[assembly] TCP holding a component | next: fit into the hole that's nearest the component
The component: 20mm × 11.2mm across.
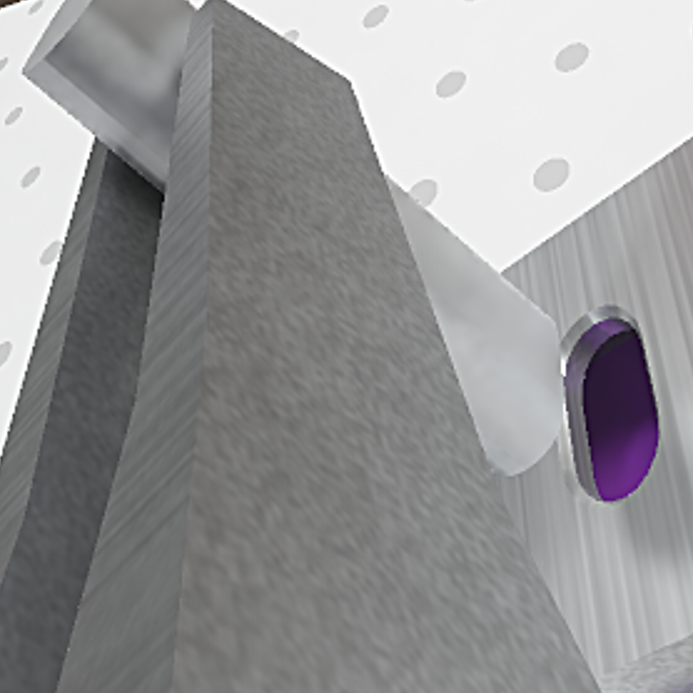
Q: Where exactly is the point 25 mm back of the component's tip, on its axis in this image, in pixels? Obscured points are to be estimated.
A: [350, 244]
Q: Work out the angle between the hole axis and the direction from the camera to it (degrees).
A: 50
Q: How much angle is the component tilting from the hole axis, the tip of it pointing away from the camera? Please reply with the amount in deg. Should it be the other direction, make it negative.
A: -4
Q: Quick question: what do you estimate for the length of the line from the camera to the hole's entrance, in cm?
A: 15.0 cm
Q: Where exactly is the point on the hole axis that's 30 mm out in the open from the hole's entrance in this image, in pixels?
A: [386, 269]
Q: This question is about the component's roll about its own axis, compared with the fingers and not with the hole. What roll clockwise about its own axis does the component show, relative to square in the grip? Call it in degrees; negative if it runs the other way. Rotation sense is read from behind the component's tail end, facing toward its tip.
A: 6
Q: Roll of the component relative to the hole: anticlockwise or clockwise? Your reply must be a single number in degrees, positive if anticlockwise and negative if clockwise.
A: 5
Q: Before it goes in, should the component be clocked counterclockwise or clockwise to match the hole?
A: clockwise
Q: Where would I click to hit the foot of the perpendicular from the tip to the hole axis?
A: [539, 363]
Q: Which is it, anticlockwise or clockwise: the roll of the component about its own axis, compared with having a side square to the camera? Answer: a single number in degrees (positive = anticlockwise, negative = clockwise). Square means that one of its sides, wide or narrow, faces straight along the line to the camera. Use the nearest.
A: -33
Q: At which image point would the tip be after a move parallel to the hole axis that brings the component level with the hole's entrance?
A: [584, 428]
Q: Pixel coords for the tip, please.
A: [521, 390]
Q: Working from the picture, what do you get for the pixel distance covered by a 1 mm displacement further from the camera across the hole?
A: 6.6
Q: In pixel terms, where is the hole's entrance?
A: [601, 401]
